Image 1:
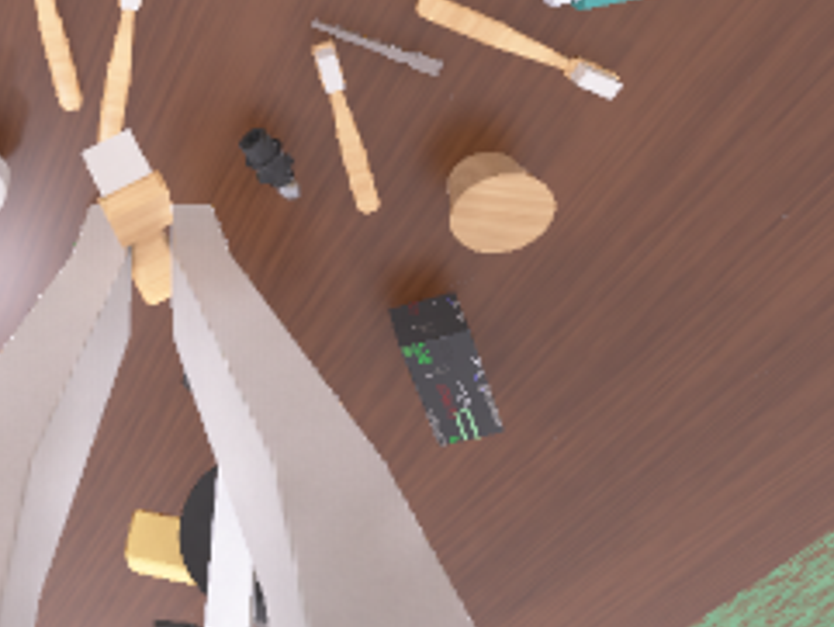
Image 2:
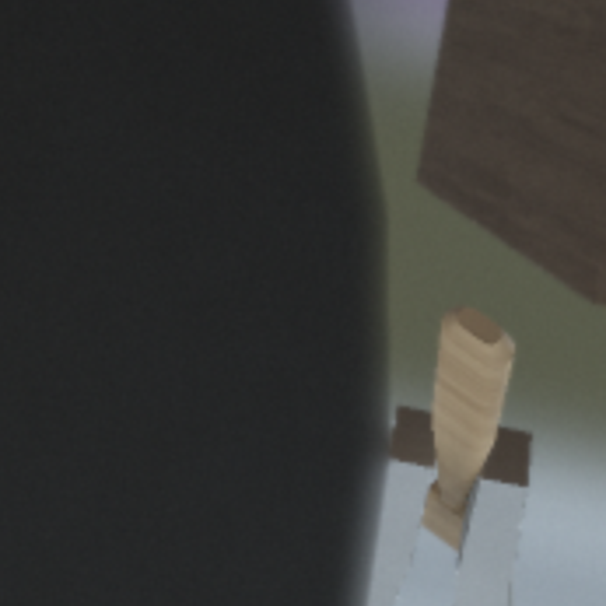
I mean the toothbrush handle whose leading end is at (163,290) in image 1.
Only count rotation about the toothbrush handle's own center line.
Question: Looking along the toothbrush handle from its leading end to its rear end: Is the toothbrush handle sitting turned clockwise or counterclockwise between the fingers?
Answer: clockwise
